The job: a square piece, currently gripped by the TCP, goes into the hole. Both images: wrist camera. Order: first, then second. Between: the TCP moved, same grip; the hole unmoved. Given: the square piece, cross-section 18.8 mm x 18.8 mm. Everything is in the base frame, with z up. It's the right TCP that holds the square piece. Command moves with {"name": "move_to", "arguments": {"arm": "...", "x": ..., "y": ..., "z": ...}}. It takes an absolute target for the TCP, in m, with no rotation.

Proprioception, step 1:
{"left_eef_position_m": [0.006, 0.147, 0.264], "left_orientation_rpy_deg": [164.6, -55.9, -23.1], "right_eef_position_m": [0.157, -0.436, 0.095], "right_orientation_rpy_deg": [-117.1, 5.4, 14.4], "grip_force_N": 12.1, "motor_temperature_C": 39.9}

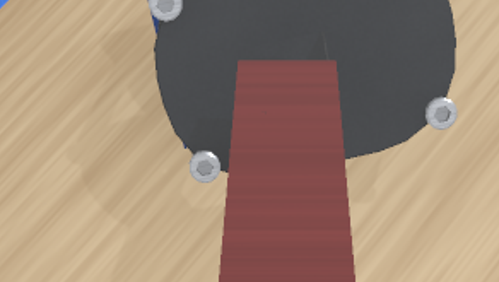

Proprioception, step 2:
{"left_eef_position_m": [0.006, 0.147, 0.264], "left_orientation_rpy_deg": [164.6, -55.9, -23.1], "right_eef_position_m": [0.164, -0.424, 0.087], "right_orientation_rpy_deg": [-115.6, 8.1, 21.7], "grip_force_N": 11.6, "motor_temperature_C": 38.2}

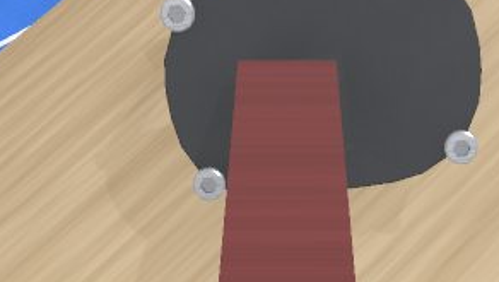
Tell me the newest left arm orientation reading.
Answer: [164.6, -55.9, -23.1]
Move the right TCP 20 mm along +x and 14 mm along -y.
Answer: {"name": "move_to", "arguments": {"arm": "right", "x": 0.184, "y": -0.438, "z": 0.087}}
